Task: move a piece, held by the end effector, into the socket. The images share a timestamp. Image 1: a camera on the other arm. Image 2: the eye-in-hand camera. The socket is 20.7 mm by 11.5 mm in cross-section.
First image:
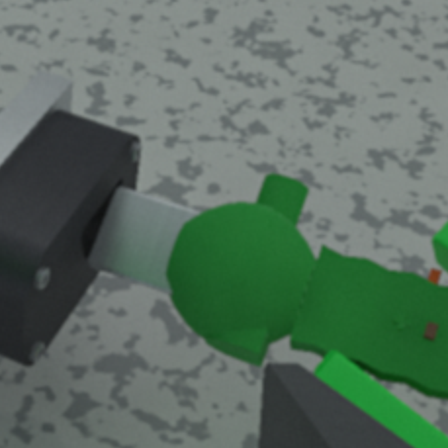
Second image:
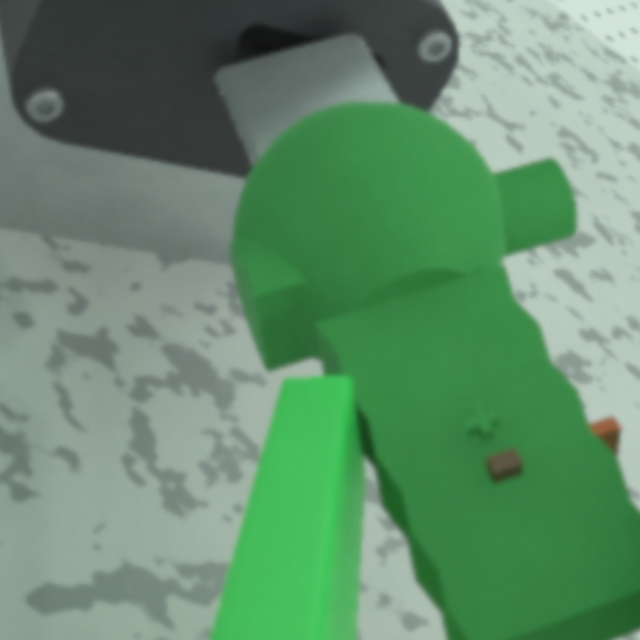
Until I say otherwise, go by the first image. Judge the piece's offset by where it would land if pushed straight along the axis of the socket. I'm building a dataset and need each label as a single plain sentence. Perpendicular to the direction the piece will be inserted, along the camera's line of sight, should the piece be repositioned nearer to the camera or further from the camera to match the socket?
It should be repositioned further from the camera.

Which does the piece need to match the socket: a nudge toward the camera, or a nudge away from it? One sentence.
It needs a nudge away from the camera.

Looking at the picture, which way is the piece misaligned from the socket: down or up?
Down

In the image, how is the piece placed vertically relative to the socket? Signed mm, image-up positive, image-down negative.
-1 mm

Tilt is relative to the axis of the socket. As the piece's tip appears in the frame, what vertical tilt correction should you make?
Tip tilted up

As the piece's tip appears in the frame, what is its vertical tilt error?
Tip tilted down
